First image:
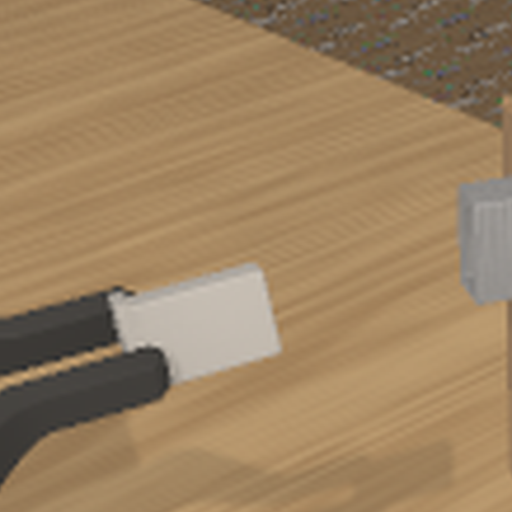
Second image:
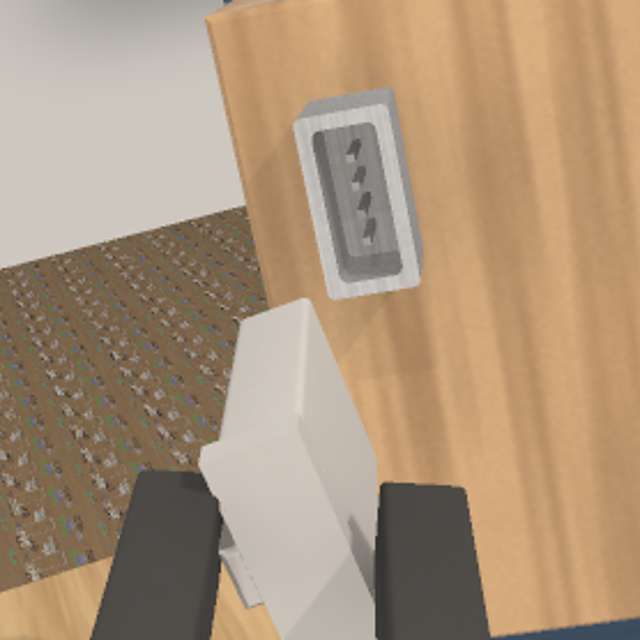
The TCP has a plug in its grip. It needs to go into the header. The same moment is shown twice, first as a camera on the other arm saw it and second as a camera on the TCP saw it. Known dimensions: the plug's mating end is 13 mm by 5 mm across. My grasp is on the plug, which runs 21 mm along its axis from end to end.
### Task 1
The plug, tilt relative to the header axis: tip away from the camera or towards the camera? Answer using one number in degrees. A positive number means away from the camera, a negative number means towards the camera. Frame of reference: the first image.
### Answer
1
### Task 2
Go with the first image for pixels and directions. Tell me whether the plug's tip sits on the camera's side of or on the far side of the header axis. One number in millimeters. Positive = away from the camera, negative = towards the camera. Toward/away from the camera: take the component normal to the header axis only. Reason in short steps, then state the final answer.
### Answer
The first image: tip at [268, 307], header at [467, 245]
The second image: tip at [309, 391], header at [357, 204]
Let g be the gap along the axis, d the offset away from the first image's camera, and s the offset downward in the first image
s ≈ 3.9 mm
In the first image it looks 29.7 mm out along the axis: 0.96 g + 0.27 d = 29.7
In the second image it looks 12.9 mm out along the axis: 0.24 g + 0.81 d + 0.53 s = 12.9
Solving: g = 29.6 mm, d = 4.6 mm
So: 4.6
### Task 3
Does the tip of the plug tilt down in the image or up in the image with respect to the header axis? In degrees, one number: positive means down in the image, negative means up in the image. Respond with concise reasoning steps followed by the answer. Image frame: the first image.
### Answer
Tip at [268, 307]
20 mm back along its center line: [133, 346]
If it were straight, that would be at [128, 331]
The difference has a component of 15.2 px down in the image
At about 7.14 px/mm, that's 15.2 / 7.14 = 2.1 mm
Its rear end leans asin(2.1 / 20) = 6° that way, so its tip points up in the image
So: -6
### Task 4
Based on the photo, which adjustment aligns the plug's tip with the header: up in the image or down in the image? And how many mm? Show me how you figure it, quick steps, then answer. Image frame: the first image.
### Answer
Tip at [268, 307], header at [467, 245]
Gap along the axis ≈ 29.6 mm
Pushed straight in, it lands at [464, 273]
Its miss has a component of 26.8 px down in the image
Scale that way ≈ 6.8 px/mm
Offset = 26.8 / 6.8 = 3.9 mm
So: Up, 3.9 mm
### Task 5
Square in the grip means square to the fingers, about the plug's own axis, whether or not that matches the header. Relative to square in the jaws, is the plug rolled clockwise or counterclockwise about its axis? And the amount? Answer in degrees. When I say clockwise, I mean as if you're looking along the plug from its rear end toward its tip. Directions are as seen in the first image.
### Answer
Counterclockwise, 25°
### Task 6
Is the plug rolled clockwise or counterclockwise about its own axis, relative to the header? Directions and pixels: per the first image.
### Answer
Counterclockwise
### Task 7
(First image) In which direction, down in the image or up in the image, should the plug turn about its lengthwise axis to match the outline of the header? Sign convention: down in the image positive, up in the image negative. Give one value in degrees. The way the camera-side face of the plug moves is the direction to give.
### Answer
10
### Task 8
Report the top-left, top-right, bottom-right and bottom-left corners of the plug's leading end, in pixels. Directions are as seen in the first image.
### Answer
[254, 260], [263, 269], [283, 353], [273, 343]
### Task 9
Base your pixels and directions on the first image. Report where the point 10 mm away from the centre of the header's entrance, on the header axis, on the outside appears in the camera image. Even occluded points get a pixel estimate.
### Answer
[401, 256]
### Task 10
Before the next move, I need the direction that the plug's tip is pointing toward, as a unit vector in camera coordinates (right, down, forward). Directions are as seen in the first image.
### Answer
[0.90, -0.30, 0.33]
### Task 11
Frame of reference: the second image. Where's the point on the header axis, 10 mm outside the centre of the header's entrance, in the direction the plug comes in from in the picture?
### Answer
[347, 233]
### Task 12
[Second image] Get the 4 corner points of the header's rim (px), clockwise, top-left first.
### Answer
[309, 132], [374, 120], [404, 273], [340, 284]
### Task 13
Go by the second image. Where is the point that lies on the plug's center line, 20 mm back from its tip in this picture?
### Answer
[300, 549]
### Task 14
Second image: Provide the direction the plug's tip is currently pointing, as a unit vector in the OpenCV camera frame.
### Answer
[-0.02, -0.36, 0.93]
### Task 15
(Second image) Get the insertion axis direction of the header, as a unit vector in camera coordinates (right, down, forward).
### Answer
[0.07, -0.30, 0.95]
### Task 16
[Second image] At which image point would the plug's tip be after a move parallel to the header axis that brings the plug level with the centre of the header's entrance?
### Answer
[346, 269]
